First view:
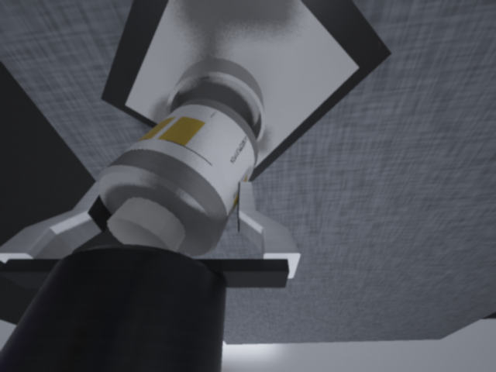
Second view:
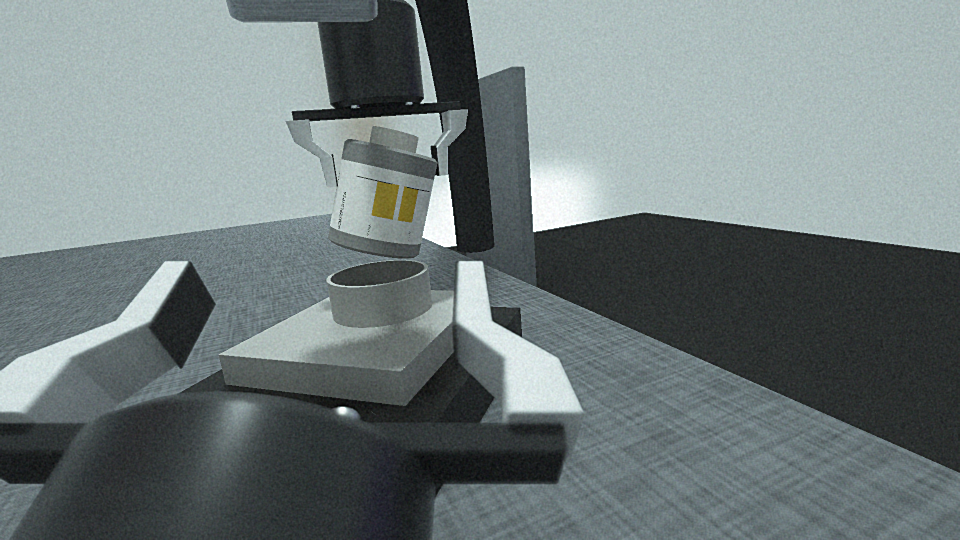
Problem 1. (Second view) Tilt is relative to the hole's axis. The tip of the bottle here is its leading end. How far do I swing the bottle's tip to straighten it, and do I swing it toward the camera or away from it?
2°, away from the camera
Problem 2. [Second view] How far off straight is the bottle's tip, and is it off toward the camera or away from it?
2°, toward the camera
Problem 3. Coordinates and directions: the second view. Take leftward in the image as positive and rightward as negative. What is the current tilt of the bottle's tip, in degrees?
18°
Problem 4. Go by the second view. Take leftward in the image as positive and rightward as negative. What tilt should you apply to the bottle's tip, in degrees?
-18°
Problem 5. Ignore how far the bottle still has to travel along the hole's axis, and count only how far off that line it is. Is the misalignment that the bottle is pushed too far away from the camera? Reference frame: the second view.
Yes
